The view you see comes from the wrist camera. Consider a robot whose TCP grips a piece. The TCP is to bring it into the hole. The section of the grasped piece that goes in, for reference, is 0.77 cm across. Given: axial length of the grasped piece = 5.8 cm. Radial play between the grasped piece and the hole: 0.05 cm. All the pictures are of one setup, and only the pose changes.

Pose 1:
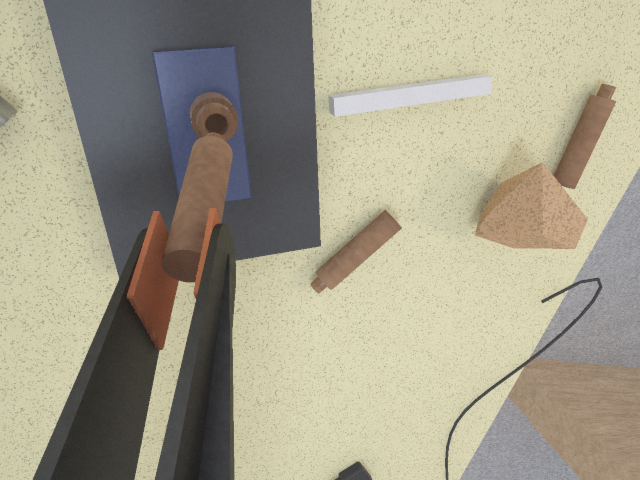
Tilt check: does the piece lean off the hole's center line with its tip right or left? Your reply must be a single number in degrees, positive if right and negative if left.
14
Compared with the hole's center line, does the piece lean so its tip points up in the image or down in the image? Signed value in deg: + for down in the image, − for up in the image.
-20
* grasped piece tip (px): x=215, y=141
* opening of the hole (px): x=216, y=125
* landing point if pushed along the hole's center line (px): x=211, y=130

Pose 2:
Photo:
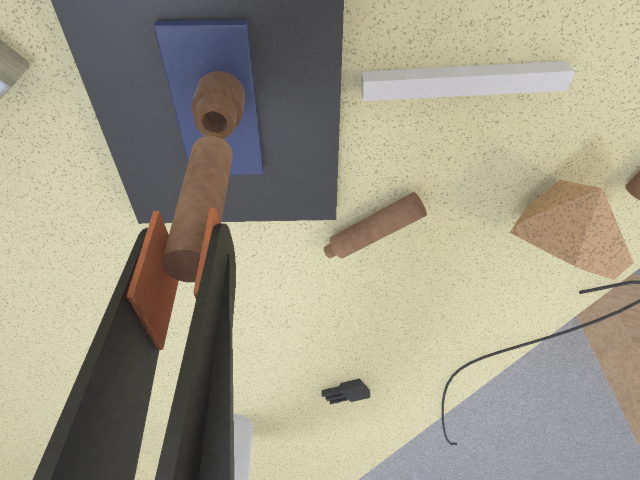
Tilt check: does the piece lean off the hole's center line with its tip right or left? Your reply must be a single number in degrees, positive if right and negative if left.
0
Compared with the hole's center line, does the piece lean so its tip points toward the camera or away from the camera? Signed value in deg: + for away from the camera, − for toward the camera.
0
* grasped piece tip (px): x=215, y=141
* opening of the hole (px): x=214, y=123
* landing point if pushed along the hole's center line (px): x=217, y=132

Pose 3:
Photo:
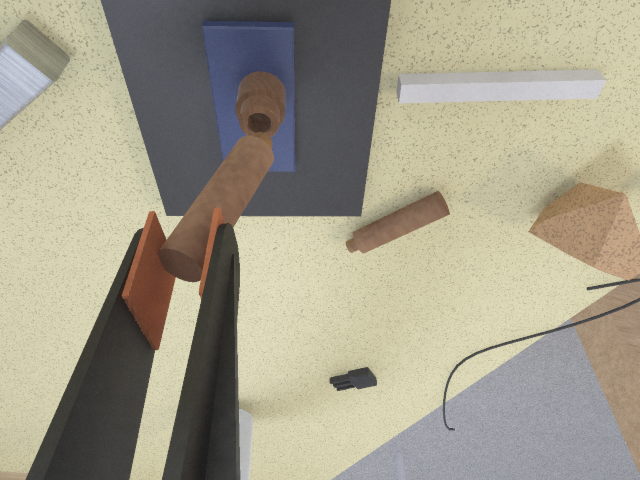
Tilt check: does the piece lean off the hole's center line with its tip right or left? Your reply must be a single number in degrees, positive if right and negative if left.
19
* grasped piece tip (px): x=262, y=141
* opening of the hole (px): x=259, y=124
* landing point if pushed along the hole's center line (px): x=264, y=123

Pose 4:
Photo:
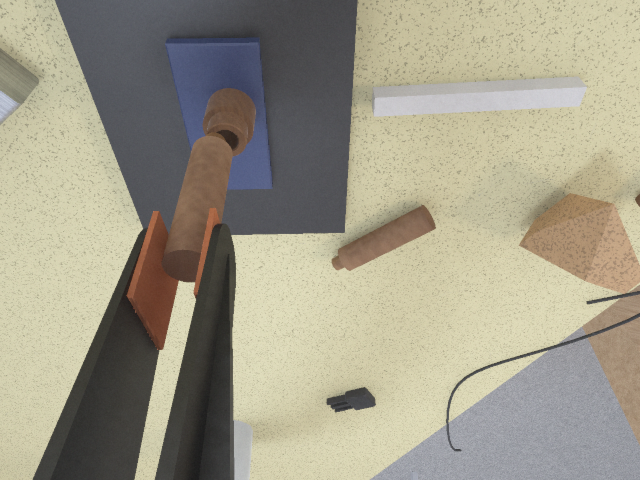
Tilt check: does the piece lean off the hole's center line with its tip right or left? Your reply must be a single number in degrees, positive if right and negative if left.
0
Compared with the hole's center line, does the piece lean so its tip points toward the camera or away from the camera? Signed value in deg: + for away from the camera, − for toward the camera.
0
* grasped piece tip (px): x=215, y=141
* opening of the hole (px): x=225, y=141
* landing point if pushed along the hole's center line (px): x=215, y=141

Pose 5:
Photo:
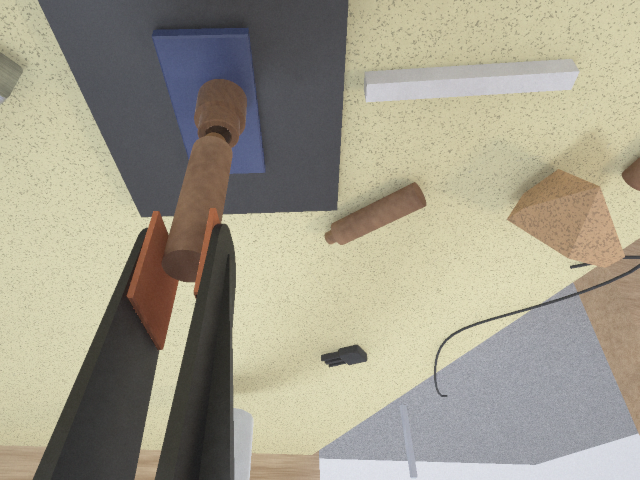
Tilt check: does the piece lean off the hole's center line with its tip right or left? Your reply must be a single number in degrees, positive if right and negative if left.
3
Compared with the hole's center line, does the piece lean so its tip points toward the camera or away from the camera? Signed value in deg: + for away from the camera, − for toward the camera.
7
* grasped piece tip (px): x=215, y=141
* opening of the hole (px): x=218, y=136
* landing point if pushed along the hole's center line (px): x=215, y=138

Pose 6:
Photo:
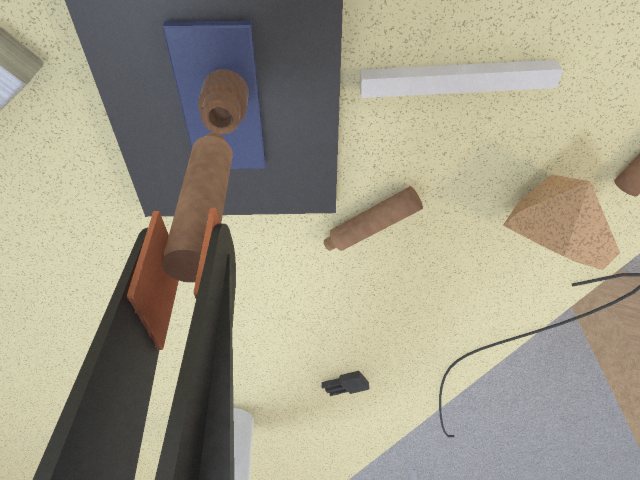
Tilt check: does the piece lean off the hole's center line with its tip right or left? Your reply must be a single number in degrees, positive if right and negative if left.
0
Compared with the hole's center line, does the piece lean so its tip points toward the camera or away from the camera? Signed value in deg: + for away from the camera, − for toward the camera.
0
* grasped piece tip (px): x=215, y=141
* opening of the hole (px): x=219, y=118
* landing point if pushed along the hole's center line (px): x=219, y=118

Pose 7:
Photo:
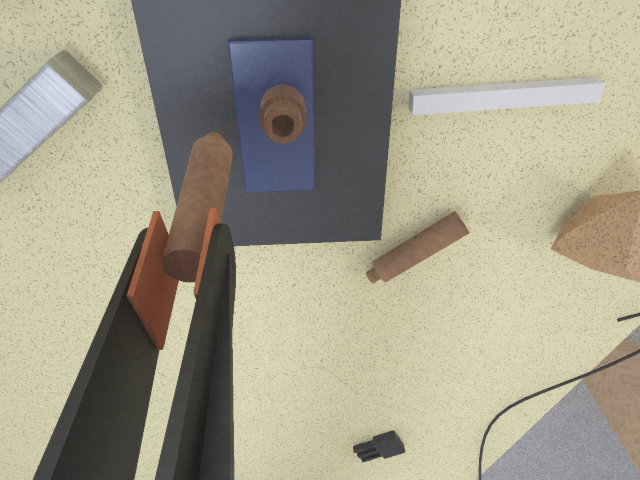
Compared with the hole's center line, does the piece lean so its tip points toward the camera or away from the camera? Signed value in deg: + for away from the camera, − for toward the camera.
-11
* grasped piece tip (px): x=215, y=141
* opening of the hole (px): x=282, y=126
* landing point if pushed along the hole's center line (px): x=218, y=127

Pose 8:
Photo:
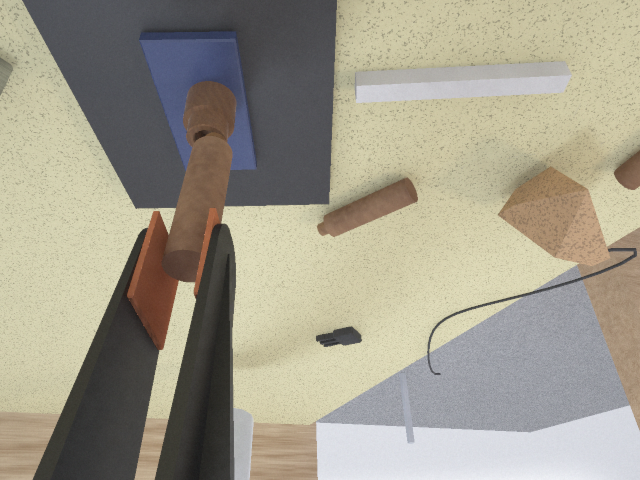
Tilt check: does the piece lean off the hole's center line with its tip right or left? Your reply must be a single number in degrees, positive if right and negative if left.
3
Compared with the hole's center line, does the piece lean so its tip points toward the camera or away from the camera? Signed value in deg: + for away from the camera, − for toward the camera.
10
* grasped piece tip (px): x=215, y=141
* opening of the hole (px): x=206, y=140
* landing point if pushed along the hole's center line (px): x=215, y=137
